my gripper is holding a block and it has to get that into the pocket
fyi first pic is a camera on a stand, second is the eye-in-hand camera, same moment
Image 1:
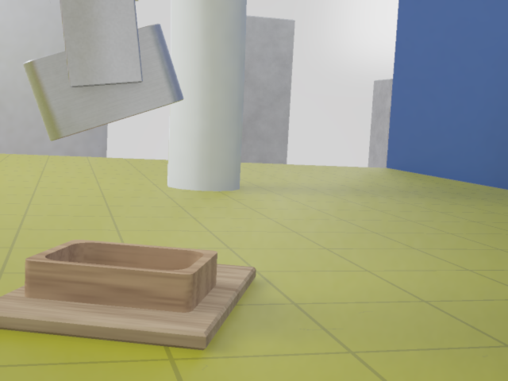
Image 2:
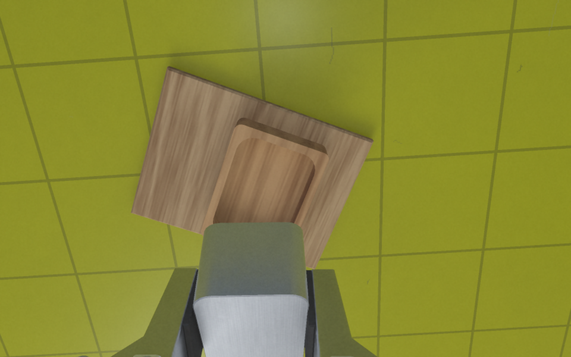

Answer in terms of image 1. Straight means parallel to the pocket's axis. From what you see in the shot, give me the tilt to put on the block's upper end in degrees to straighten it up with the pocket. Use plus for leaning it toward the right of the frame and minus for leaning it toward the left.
20°
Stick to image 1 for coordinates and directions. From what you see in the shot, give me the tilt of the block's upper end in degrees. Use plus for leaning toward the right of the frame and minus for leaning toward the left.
-20°
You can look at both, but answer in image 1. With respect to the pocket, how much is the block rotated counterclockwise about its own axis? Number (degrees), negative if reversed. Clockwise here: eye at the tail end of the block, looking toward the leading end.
19
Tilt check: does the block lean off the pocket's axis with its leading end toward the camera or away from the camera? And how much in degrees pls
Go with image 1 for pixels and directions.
2° away
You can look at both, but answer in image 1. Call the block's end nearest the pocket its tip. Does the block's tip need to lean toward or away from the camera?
It needs to lean toward the camera.
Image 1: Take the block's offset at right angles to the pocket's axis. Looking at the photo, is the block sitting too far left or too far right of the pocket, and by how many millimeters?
Too far left, 5 mm
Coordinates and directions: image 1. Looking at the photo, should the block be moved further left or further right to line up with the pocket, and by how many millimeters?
Further right, 5 mm
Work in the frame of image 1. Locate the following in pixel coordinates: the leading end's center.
[118, 118]
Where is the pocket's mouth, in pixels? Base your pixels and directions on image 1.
[127, 255]
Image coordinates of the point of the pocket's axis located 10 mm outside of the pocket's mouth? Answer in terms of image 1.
[128, 227]
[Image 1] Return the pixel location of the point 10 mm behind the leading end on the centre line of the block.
[108, 91]
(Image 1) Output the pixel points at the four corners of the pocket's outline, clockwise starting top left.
[36, 258], [79, 241], [207, 251], [183, 271]
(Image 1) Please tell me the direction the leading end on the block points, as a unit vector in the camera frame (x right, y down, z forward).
[0.29, 0.94, 0.19]
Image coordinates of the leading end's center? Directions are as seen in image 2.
[255, 266]
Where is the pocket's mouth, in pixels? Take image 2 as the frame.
[262, 197]
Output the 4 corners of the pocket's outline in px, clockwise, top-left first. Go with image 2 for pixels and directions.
[241, 132], [320, 160], [281, 254], [208, 231]
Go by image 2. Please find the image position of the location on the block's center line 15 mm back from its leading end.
[254, 304]
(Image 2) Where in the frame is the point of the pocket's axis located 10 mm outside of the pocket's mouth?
[261, 206]
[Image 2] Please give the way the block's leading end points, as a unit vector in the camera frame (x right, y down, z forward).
[-0.03, -0.67, 0.74]
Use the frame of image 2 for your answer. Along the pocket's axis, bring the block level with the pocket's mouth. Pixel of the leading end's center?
[261, 206]
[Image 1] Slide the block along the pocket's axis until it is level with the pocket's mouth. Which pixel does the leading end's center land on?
[113, 254]
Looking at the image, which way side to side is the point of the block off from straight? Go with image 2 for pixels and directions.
Left
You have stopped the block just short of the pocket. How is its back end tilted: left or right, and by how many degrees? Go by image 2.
Right, 4°
